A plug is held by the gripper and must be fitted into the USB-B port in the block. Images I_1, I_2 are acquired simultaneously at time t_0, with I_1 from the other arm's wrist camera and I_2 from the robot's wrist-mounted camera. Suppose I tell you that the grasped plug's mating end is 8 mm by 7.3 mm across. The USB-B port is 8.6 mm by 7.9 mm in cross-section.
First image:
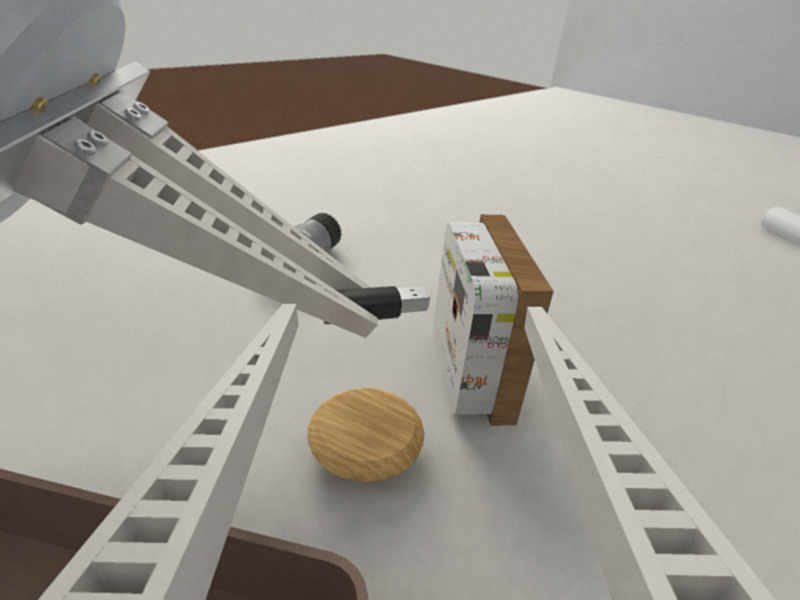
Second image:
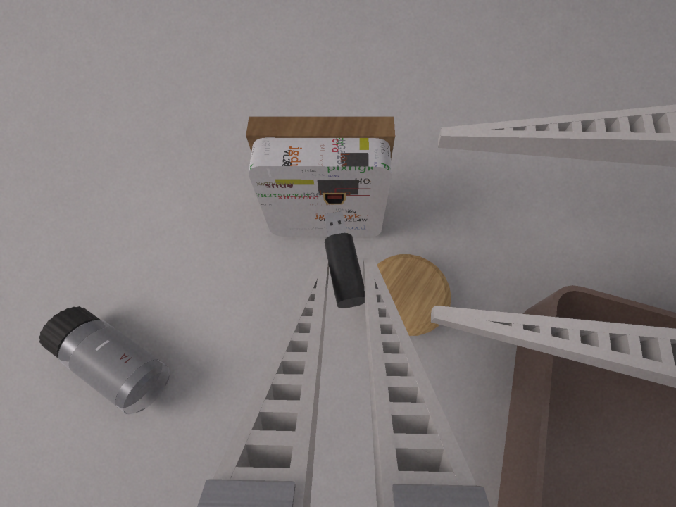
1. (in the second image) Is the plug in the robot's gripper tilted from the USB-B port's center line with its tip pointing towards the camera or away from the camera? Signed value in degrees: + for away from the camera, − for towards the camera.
2

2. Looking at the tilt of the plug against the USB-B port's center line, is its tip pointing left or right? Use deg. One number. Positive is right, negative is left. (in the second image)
-12

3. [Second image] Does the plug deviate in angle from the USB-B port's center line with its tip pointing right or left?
left

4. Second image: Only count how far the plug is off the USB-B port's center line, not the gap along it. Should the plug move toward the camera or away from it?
away

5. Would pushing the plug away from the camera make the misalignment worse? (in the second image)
No
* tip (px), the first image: (426, 299)
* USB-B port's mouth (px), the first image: (455, 308)
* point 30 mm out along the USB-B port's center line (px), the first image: (380, 307)
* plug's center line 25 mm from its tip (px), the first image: (364, 304)
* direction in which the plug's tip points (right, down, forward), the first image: [0.95, -0.08, 0.29]
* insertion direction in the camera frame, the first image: [0.99, 0.01, 0.11]
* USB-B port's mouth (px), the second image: (334, 198)
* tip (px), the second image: (333, 216)
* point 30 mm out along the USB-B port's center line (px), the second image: (332, 256)
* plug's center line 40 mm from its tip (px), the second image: (351, 300)
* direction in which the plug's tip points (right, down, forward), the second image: [-0.19, -0.88, 0.44]
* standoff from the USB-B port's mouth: 12.2 mm
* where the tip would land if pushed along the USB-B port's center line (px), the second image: (333, 193)
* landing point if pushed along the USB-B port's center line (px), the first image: (456, 299)

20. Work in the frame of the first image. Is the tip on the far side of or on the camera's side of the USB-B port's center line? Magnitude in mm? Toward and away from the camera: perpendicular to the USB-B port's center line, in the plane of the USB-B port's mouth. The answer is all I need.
camera's side, 2.2 mm

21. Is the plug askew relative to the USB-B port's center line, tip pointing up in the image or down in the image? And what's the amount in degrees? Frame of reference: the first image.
up, 5°

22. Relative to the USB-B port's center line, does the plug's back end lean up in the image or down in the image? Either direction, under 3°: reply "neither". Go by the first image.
down
